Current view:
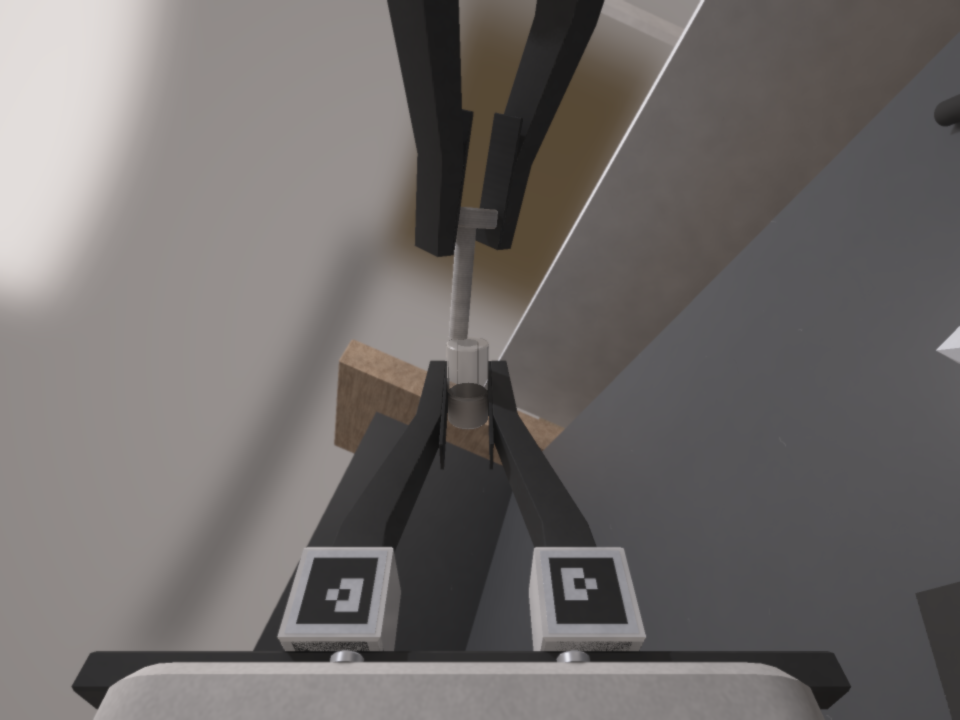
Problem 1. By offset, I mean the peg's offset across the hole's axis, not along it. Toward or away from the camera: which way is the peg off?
Away from the camera
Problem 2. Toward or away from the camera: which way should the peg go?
Toward the camera
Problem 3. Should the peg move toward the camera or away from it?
toward
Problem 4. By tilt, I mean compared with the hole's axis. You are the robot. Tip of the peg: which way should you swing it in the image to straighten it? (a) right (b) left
a
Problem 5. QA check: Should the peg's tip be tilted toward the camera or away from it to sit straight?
The tip should be tilted 5° away from the camera.
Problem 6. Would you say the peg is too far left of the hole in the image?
Yes
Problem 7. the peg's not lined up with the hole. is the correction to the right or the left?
to the right
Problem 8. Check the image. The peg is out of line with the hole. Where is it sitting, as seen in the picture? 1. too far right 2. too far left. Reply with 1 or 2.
2
